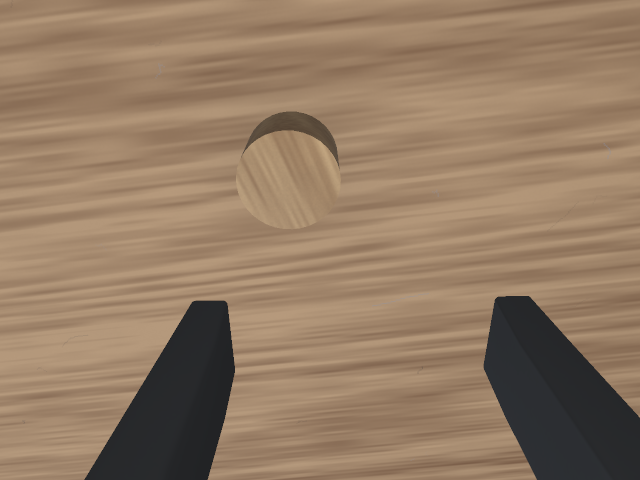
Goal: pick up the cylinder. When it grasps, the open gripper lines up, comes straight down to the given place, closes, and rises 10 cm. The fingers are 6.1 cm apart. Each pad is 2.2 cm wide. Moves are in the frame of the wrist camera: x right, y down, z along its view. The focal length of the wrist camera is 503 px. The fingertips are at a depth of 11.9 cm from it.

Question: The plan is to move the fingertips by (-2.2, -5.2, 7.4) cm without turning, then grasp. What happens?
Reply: It's held firmly, and lifts cleanly.

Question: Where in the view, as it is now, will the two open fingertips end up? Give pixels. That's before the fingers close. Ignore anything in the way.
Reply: (208, 165) and (367, 163)
